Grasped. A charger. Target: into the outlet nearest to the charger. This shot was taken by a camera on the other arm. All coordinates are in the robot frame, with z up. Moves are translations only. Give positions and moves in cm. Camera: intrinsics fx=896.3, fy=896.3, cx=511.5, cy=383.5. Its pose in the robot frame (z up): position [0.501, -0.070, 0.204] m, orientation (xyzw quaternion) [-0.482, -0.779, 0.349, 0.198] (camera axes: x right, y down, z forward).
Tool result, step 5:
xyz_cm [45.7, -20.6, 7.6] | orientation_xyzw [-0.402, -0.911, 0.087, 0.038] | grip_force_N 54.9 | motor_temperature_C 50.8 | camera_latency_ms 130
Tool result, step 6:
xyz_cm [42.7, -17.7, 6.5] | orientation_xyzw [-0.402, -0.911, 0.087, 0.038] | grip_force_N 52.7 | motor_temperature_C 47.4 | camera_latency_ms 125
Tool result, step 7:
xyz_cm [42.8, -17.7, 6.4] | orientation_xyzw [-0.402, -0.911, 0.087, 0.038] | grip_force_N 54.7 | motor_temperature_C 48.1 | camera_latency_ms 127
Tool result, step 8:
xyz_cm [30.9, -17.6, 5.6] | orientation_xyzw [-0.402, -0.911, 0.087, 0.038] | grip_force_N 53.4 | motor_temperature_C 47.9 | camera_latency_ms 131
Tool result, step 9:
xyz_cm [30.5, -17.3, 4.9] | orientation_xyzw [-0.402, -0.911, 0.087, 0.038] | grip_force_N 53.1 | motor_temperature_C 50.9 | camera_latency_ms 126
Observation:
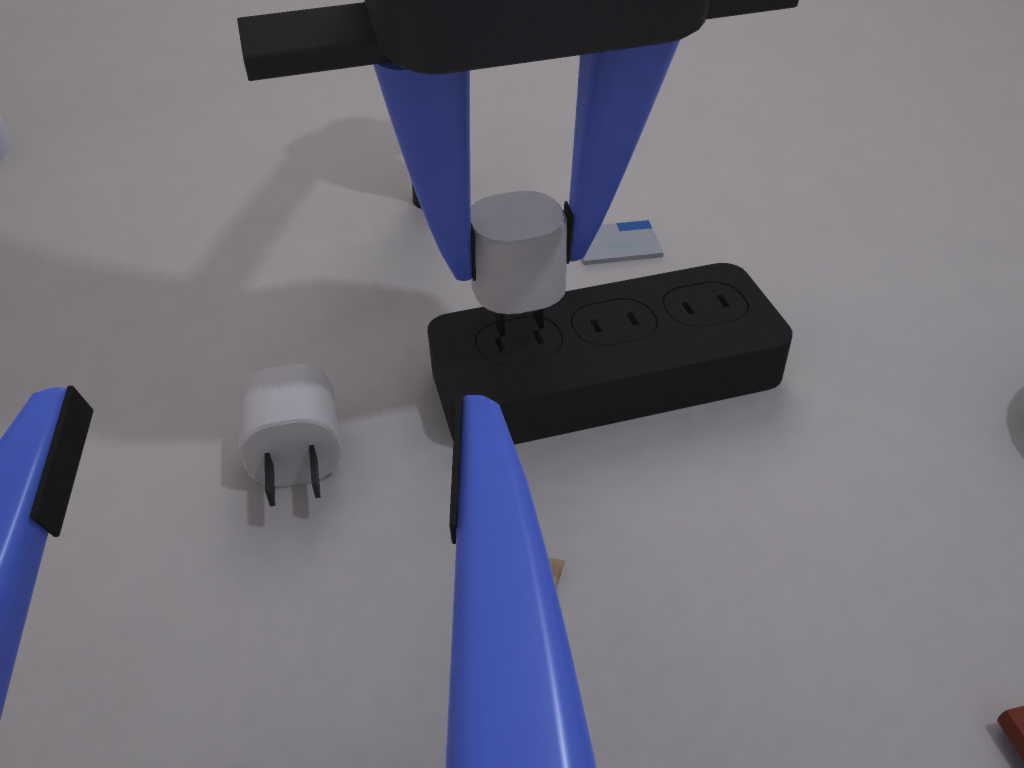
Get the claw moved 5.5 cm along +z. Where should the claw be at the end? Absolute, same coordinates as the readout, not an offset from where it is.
[30.5, -17.3, 10.4]

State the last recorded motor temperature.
50.9 C

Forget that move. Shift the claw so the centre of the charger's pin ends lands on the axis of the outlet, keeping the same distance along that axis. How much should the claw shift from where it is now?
[0.0, 0.0, 0.0]
